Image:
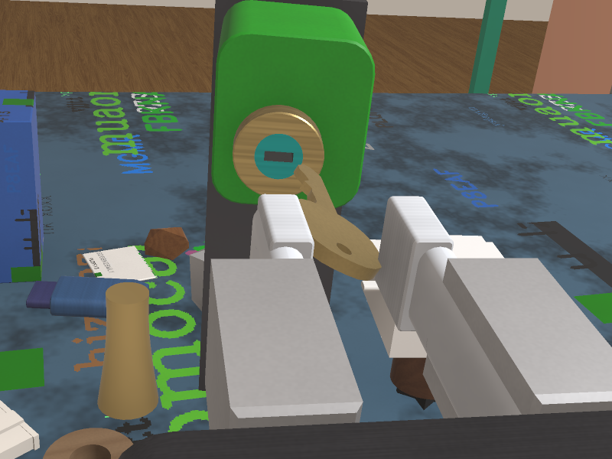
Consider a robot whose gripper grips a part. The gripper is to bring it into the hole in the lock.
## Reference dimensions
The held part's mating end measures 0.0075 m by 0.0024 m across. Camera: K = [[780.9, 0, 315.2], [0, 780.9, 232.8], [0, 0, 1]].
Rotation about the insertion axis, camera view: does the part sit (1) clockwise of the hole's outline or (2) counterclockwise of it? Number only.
1
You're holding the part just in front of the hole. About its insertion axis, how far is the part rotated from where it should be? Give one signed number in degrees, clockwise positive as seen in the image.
+27°
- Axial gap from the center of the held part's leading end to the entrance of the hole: 9 mm
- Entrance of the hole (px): (278, 156)
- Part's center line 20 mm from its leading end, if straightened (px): (309, 200)
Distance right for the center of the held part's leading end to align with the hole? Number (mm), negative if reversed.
-7
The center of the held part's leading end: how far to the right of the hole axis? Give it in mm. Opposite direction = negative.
7
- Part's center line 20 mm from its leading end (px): (318, 203)
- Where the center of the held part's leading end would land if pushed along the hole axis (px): (303, 157)
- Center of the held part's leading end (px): (304, 169)
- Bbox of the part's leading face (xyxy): [299, 164, 310, 175]
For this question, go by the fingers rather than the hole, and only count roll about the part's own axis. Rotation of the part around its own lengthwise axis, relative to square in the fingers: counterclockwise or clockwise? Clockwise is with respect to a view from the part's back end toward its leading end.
Clockwise
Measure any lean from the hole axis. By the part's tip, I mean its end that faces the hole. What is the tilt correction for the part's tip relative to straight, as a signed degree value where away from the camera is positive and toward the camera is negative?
+3°
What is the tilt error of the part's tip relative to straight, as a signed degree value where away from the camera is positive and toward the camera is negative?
-3°
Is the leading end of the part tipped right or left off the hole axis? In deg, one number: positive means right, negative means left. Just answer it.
-6
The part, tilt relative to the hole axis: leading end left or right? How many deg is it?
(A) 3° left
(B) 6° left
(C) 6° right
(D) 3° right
B
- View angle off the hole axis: 21°
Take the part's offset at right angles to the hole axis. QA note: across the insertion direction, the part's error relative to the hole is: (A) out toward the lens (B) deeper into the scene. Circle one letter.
B
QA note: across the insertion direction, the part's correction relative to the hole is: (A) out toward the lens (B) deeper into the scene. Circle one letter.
A
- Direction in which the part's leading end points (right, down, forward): [-0.18, -0.48, 0.86]
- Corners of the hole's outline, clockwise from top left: (264, 150), (293, 152), (292, 162), (263, 160)
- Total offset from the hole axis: 7 mm
